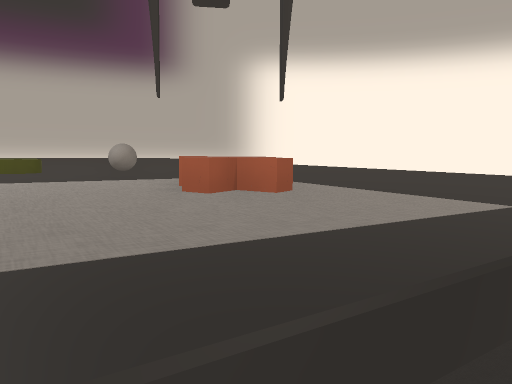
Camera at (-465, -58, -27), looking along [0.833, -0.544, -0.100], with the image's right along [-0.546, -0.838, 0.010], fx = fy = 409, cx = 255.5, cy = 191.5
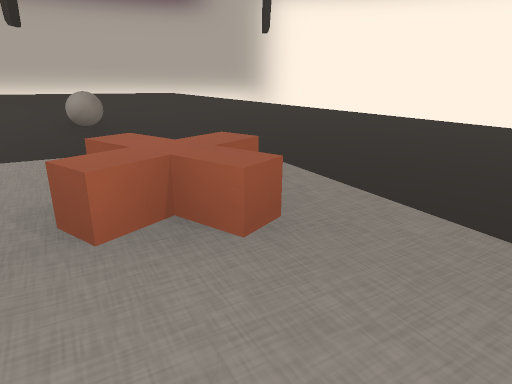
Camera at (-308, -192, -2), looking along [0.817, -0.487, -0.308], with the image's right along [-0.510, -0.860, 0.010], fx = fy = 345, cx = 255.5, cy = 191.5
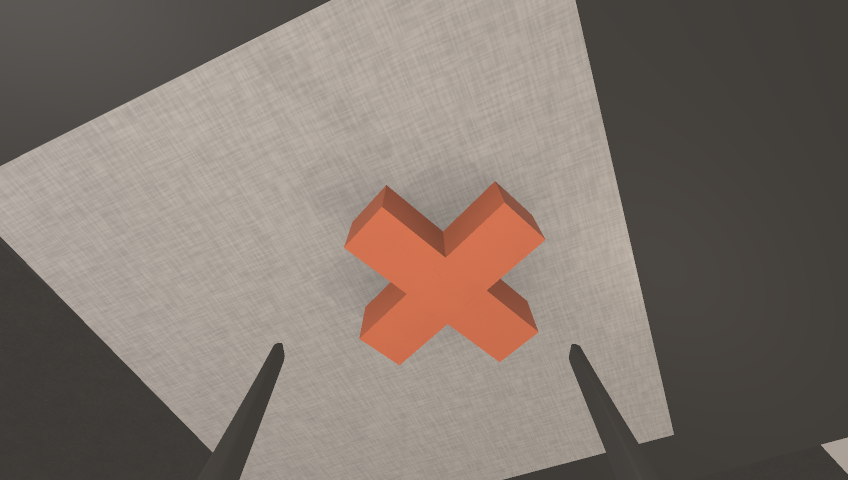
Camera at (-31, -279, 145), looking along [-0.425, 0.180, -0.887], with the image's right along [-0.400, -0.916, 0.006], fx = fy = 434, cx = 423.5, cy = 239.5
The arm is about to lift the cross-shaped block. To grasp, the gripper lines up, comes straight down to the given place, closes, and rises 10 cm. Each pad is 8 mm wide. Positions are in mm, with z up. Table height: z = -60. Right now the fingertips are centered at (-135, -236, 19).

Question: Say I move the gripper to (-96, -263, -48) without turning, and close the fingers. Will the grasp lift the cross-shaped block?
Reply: No

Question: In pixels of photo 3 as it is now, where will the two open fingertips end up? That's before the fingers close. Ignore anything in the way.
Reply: (330, 172) and (562, 174)

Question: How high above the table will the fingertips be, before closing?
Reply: 12 mm

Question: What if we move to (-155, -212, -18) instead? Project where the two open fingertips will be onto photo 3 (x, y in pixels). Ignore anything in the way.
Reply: (286, 341) and (510, 342)

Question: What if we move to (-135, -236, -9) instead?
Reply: (302, 304) and (550, 305)

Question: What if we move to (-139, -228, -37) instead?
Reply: (307, 282) and (523, 283)

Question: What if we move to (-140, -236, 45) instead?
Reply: (270, 415) and (598, 416)
